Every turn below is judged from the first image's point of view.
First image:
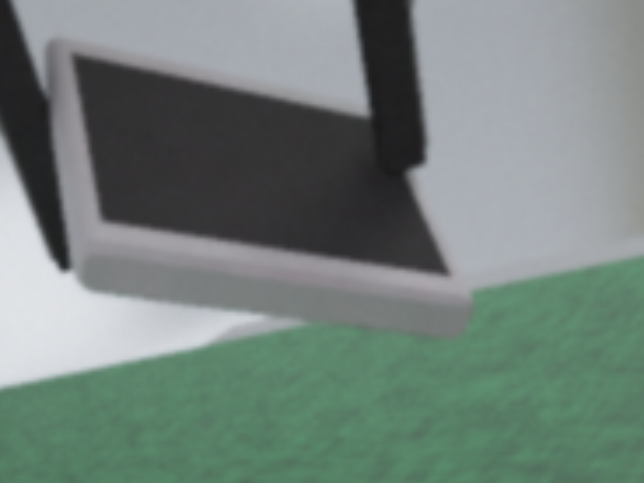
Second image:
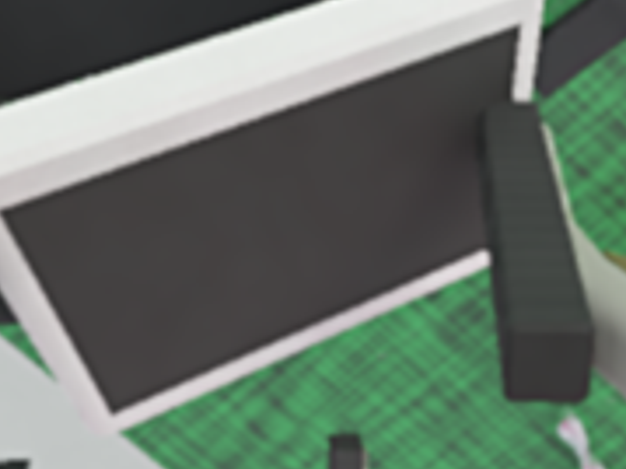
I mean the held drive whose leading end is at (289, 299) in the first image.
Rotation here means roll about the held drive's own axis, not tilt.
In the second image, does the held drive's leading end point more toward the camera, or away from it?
Away

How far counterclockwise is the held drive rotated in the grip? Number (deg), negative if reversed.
-26

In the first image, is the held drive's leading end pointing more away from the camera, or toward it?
Toward
